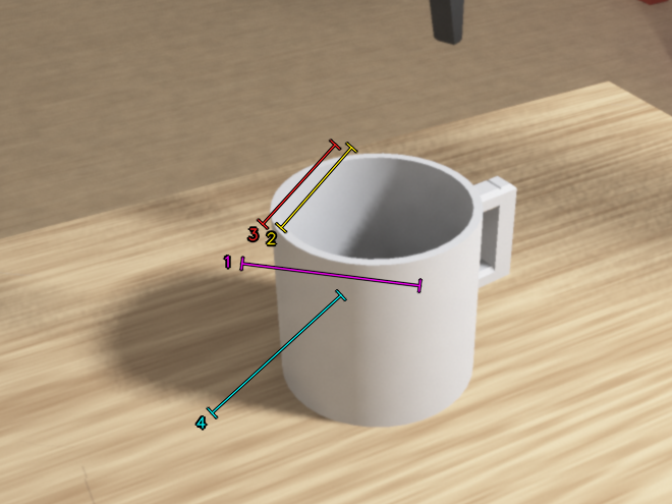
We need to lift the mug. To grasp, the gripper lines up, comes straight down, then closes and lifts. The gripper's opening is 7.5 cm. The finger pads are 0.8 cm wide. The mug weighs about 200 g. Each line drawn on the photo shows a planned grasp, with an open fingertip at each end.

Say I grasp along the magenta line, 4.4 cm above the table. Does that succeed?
Yes
